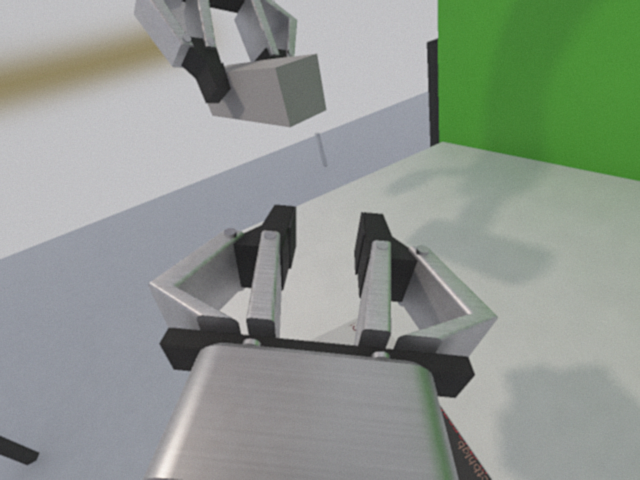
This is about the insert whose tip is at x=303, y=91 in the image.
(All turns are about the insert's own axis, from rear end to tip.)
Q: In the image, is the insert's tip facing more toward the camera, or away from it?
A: Toward

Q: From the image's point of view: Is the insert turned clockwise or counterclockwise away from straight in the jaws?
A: Counterclockwise

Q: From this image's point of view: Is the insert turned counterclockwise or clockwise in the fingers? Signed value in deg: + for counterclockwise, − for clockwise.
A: 16

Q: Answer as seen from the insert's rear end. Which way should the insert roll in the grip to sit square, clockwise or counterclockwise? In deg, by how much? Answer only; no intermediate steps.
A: Counterclockwise, 16°

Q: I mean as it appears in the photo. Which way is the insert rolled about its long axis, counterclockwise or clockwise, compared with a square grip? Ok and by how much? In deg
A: Counterclockwise, 16°
